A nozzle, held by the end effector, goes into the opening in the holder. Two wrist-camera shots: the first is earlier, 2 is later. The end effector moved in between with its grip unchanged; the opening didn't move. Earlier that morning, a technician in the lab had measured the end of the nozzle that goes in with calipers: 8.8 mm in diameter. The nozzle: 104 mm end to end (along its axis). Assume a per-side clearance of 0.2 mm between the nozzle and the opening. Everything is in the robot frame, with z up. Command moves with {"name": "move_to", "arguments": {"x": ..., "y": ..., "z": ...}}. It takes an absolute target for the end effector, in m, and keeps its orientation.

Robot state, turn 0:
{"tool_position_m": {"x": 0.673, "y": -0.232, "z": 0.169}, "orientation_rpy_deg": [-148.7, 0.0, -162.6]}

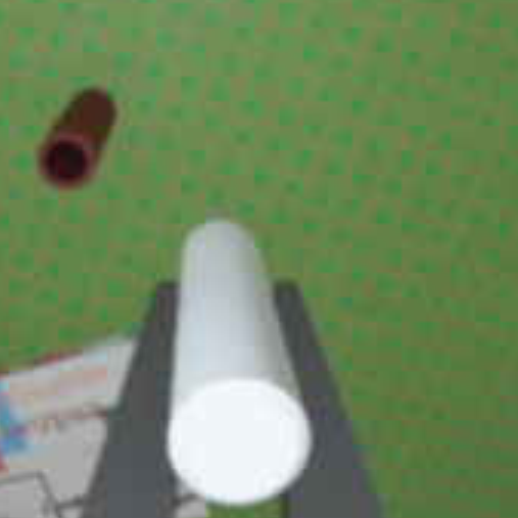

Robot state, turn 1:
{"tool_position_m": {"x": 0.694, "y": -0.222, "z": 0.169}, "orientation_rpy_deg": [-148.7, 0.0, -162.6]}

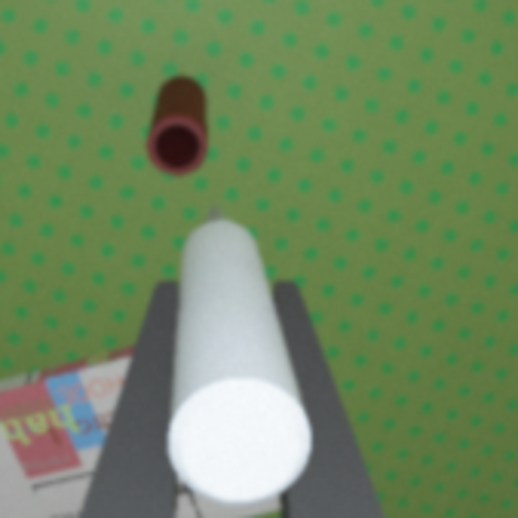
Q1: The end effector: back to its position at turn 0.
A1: {"name": "move_to", "arguments": {"x": 0.673, "y": -0.232, "z": 0.169}}

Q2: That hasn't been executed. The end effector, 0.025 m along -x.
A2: {"name": "move_to", "arguments": {"x": 0.669, "y": -0.222, "z": 0.169}}

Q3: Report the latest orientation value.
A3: [-148.7, 0.0, -162.6]
